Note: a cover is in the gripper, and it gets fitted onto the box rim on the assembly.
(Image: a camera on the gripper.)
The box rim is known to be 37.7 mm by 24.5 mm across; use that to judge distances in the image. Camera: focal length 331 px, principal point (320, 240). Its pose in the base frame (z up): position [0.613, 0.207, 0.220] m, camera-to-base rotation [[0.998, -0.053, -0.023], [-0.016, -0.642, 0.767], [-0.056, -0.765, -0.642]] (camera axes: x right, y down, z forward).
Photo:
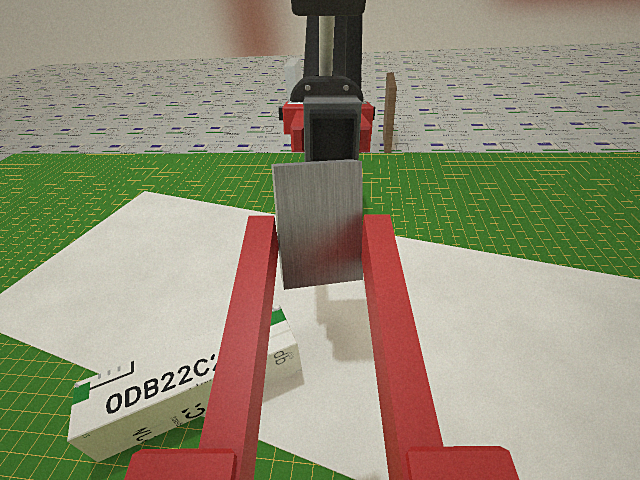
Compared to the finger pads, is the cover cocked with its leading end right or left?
left
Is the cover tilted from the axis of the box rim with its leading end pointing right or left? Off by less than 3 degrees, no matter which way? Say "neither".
left
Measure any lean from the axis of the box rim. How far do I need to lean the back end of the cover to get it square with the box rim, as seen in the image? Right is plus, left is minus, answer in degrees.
-12°
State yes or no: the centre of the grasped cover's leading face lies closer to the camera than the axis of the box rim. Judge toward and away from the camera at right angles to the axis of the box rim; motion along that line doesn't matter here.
no
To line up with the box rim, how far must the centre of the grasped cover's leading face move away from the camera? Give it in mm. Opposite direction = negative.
-7.7
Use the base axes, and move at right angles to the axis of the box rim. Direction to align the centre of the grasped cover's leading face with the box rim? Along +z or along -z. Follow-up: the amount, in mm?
+z, 7.7 mm
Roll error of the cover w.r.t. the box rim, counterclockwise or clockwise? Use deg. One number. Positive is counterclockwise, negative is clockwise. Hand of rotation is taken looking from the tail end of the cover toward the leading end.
1
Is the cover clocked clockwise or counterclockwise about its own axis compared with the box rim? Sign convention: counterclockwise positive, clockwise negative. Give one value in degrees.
1
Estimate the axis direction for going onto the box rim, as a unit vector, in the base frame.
[0.00, 0.98, -0.19]
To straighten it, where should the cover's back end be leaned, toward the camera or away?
It should be leaned away from the camera.
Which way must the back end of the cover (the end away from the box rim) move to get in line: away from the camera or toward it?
Away from the camera
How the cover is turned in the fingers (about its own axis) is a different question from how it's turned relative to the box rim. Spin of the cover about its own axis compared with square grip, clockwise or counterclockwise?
counterclockwise
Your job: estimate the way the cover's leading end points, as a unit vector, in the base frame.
[-0.20, 0.90, -0.38]
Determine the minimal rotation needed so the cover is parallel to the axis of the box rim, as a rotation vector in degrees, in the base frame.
[12, -2, -12]
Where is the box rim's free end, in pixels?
(332, 150)
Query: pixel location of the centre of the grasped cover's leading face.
(315, 219)
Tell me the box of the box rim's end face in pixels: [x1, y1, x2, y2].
[309, 113, 357, 184]
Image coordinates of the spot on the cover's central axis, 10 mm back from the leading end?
(320, 226)
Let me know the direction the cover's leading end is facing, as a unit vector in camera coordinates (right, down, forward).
[-0.20, -0.28, 0.94]
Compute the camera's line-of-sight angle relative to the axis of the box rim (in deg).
14 degrees
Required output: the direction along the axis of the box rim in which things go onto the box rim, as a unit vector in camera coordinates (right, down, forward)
[-0.01, -0.48, 0.87]
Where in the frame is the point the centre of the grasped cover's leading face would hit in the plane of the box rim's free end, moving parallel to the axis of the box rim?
(316, 165)
